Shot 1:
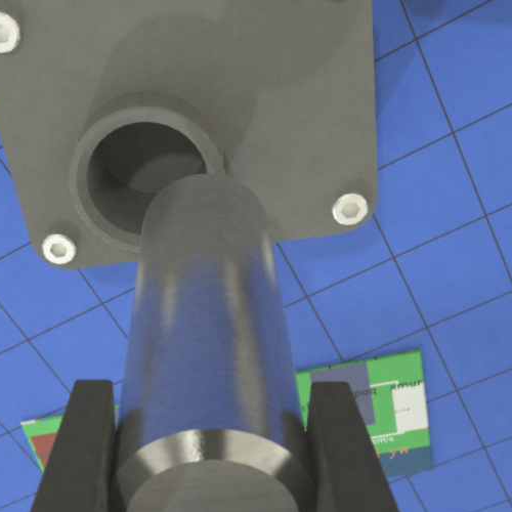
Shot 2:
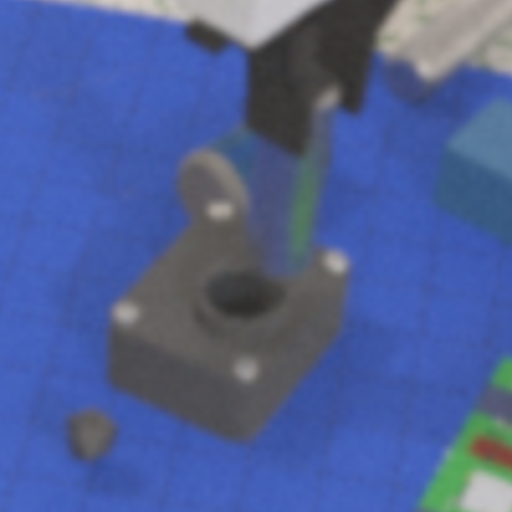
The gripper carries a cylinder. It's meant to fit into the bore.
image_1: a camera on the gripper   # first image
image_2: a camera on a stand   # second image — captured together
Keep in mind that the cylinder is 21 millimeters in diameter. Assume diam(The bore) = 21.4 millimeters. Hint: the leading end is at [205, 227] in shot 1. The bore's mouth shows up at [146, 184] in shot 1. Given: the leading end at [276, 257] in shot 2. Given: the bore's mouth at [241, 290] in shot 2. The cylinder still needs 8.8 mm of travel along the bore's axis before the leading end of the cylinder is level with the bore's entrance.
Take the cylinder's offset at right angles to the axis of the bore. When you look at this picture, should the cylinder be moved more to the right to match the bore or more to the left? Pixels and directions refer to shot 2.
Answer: left
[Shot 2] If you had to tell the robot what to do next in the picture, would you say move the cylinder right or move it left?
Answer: I'd say move it left.
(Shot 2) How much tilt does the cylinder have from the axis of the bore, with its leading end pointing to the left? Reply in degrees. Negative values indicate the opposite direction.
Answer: 0.7
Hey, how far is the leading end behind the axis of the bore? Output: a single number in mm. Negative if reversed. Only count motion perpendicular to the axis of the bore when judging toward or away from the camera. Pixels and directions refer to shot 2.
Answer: 6
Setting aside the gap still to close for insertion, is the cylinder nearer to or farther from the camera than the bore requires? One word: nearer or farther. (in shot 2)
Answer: farther
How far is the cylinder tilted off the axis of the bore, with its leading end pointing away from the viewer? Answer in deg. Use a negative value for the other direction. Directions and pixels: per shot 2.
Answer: 0.4
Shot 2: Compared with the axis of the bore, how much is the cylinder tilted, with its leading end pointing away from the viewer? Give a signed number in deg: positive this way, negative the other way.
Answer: 0.4
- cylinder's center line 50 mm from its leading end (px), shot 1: [210, 425]
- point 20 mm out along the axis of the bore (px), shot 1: [139, 235]
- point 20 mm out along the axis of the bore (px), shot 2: [247, 239]
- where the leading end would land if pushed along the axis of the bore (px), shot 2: [273, 280]
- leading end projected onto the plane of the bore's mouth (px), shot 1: [205, 206]
